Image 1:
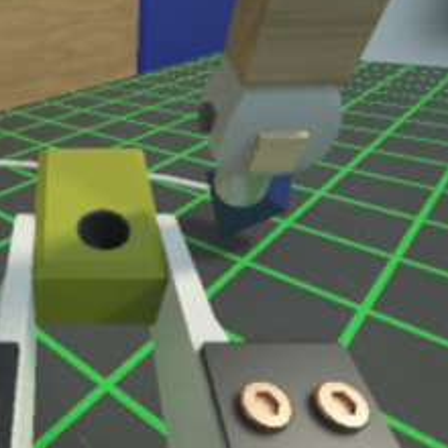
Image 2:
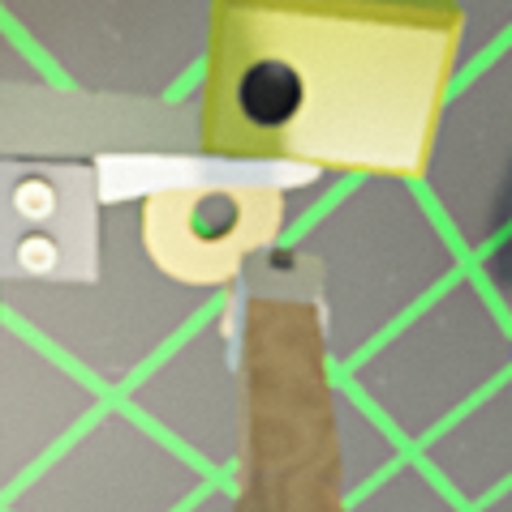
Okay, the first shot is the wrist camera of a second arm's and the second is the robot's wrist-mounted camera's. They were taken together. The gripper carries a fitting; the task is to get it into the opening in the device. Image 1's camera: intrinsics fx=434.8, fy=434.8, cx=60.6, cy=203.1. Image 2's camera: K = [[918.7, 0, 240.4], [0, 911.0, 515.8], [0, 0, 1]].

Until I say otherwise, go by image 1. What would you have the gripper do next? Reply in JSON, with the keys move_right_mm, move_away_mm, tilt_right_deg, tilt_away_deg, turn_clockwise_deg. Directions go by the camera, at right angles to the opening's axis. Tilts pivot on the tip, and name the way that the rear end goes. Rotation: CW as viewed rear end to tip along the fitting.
{"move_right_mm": -18.7, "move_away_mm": -9.3, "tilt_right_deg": 2, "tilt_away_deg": 2, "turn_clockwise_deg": 0}
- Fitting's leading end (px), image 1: [237, 191]
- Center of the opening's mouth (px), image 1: [103, 228]
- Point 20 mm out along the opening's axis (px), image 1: [114, 127]
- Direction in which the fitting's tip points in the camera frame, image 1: [0.04, 0.69, 0.73]
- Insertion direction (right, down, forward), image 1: [0.00, 0.70, 0.72]
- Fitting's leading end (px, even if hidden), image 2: [270, 263]
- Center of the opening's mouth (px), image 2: [271, 94]
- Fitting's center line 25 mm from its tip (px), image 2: [276, 358]
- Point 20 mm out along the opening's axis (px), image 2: [279, 158]
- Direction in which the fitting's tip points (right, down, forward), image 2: [-0.01, -0.67, 0.74]
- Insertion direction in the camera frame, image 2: [-0.02, -0.70, 0.71]
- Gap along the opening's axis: 6 mm
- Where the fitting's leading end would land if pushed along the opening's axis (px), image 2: [268, 242]
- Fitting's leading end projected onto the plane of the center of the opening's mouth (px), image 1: [226, 217]

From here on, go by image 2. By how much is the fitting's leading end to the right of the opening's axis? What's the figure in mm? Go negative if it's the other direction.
-2
